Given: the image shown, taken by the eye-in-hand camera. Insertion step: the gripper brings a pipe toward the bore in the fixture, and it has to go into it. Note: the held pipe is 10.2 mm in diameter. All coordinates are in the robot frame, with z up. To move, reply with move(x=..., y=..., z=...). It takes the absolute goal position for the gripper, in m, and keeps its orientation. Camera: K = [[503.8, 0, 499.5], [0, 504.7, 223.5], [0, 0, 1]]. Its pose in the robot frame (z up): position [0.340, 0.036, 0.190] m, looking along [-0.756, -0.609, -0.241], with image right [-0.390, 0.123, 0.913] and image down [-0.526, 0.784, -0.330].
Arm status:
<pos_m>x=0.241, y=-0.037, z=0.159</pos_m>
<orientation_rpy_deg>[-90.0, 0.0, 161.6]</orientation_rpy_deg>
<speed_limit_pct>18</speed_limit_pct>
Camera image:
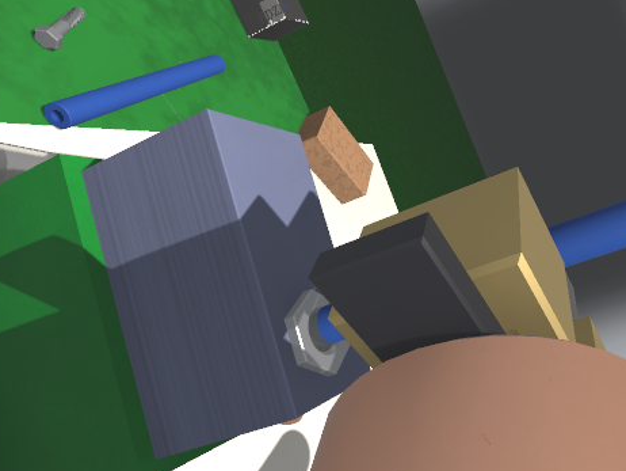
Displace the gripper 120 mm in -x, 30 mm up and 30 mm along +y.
move(x=0.121, y=-0.007, z=0.189)
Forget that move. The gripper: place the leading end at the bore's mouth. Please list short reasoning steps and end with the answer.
Now at x=0.241, y=-0.037, z=0.159
Move by x=-0.001, y=0.001, z=-0.002
x: 0.241 - 0.001 = 0.240
y: -0.037 + 0.001 = -0.036
z: 0.159 - 0.002 = 0.157
Answer: move(x=0.240, y=-0.036, z=0.157)
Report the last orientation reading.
[-90.0, 0.0, 161.6]
